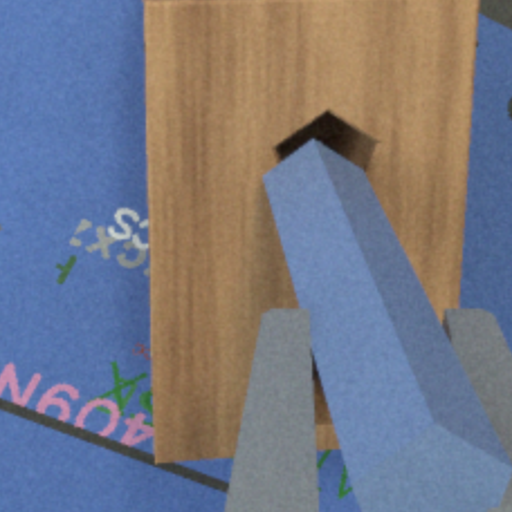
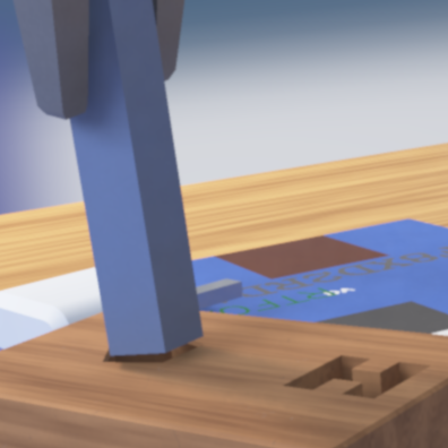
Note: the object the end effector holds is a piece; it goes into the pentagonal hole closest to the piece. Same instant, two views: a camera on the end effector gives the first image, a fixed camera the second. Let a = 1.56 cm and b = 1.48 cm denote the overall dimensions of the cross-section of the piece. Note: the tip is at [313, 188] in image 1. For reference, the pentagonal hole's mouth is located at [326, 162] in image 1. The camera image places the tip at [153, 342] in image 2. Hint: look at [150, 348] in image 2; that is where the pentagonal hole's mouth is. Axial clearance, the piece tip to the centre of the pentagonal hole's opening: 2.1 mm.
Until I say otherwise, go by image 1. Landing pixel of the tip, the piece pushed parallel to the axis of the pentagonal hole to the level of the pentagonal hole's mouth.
[310, 182]
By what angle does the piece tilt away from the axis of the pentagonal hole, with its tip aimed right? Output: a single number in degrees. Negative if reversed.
-1
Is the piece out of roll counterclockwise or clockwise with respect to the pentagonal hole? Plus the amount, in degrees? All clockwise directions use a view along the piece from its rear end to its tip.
1 deg counterclockwise
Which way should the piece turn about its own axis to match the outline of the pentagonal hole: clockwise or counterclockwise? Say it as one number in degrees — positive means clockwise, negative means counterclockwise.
+1
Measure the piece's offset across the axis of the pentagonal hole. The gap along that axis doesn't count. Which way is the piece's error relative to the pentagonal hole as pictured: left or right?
Left
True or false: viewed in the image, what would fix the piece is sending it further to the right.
True
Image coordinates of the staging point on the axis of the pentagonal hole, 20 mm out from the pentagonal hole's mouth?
[352, 228]
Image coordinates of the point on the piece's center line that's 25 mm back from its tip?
[344, 270]
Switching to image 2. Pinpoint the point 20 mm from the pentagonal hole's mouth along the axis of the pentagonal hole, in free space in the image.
[135, 230]
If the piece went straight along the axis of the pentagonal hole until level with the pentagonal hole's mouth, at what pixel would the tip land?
[155, 355]
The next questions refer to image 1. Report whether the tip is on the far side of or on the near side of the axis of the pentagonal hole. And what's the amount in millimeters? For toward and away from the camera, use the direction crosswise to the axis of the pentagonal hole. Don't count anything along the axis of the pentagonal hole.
2.3 mm to the far side
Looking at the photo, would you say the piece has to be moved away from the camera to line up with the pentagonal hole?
No
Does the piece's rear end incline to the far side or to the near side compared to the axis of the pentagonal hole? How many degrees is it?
3 deg to the near side
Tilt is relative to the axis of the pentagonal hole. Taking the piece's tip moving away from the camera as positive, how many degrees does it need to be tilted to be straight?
-3°
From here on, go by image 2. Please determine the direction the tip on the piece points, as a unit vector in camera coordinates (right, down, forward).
[0.15, 0.96, 0.23]
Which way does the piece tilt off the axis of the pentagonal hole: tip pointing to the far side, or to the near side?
near side
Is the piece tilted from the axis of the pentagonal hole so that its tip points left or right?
right
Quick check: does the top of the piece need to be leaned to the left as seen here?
No.
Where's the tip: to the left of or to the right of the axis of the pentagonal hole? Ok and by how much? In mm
0.7 mm right
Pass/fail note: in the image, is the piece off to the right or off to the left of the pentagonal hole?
Off to the right
